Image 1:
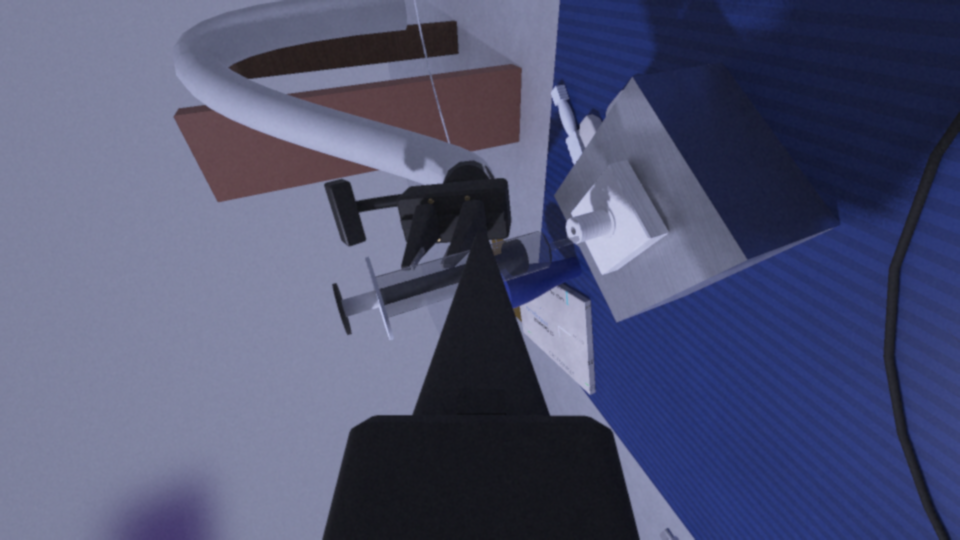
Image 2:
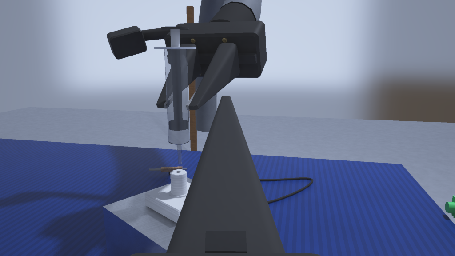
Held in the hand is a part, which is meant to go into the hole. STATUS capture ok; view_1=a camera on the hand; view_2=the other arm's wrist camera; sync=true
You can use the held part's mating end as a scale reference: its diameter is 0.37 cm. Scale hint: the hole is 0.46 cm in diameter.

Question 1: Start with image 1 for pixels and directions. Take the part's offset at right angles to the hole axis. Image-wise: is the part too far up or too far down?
Too far down
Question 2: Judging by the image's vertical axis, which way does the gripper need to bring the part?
Up
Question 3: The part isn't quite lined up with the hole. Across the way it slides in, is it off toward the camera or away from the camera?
toward
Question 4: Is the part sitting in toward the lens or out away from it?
in
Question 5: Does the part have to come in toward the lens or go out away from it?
out
